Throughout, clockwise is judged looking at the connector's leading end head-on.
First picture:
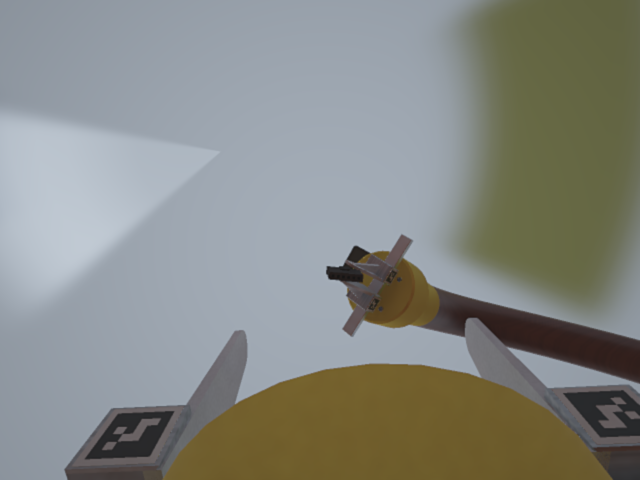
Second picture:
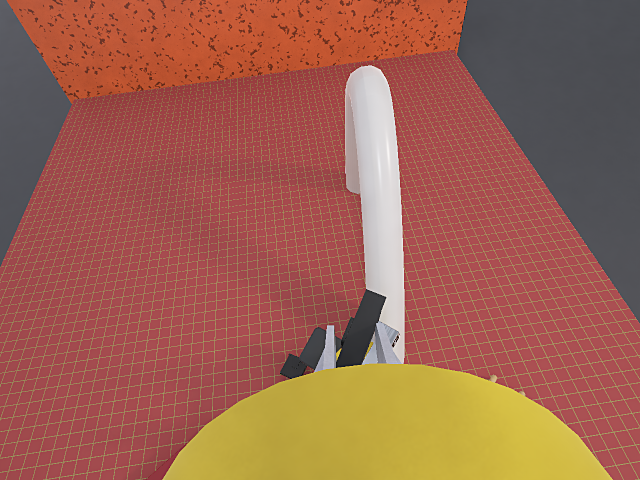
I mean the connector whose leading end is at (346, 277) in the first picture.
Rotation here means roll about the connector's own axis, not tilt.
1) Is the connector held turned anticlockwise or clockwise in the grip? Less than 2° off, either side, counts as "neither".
anticlockwise

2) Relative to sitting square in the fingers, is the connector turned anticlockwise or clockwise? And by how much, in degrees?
26° anticlockwise
